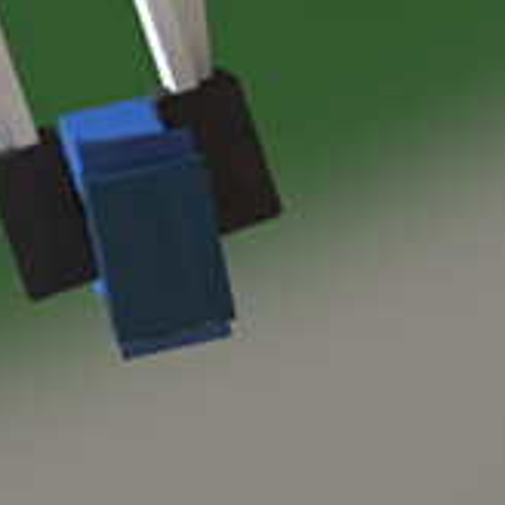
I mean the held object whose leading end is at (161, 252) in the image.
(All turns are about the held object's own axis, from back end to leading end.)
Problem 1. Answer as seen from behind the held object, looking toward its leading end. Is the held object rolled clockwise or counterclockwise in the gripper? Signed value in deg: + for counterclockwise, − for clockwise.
7
